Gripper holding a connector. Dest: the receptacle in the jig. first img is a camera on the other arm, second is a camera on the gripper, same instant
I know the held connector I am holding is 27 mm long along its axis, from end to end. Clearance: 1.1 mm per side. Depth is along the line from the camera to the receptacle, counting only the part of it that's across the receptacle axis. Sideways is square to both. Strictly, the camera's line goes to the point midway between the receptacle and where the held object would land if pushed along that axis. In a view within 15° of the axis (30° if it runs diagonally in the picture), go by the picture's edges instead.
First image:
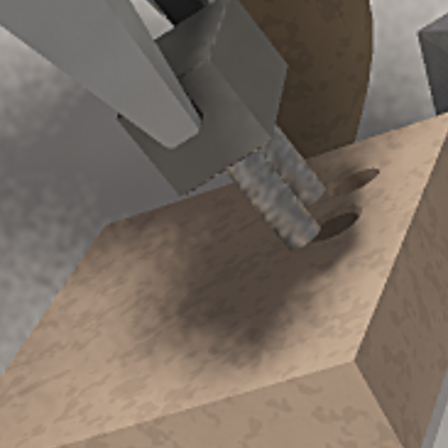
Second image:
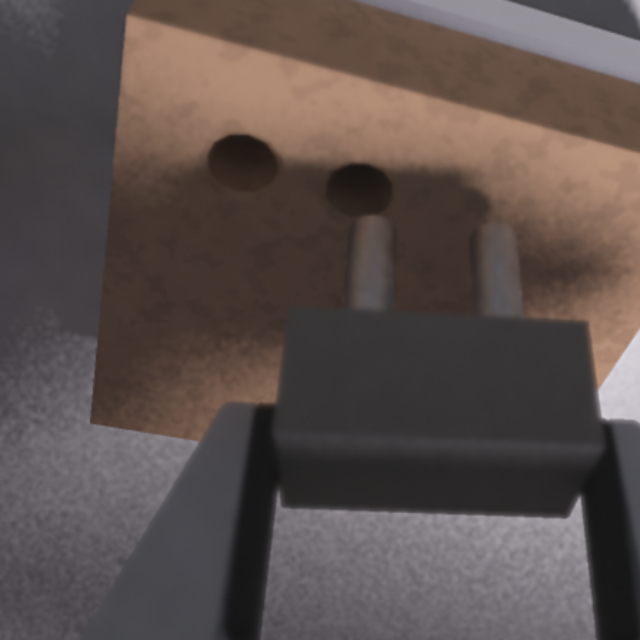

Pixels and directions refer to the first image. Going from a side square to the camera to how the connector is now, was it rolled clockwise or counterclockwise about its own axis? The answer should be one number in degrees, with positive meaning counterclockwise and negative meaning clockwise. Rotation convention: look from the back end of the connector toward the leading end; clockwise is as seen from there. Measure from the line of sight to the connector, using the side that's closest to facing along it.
-18
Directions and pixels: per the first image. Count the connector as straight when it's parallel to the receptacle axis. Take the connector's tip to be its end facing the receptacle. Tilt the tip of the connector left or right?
Left
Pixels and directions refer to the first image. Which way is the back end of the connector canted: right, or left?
It's canted left.
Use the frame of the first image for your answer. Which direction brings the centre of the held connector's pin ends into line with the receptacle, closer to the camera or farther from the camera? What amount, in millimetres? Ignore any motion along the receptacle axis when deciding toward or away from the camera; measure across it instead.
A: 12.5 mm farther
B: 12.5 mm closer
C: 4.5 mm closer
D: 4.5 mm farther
A
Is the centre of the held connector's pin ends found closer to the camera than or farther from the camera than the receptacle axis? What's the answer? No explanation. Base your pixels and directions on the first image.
Closer
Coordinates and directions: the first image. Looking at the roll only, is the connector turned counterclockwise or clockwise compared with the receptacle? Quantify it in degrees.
Counterclockwise, 13°
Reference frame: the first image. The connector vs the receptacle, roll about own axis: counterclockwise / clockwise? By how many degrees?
Counterclockwise, 13°
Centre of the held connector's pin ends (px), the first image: (307, 217)
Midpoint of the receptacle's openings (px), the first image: (343, 200)
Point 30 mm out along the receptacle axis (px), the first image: (236, 4)
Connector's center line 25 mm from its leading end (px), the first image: (183, 60)
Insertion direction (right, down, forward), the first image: [0.37, 0.82, 0.44]
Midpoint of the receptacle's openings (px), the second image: (301, 182)
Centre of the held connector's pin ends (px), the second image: (433, 235)
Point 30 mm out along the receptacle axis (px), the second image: (270, 414)
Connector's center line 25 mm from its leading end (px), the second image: (433, 464)
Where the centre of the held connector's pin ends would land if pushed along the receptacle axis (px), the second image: (431, 203)
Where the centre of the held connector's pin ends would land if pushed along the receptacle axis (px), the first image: (326, 250)
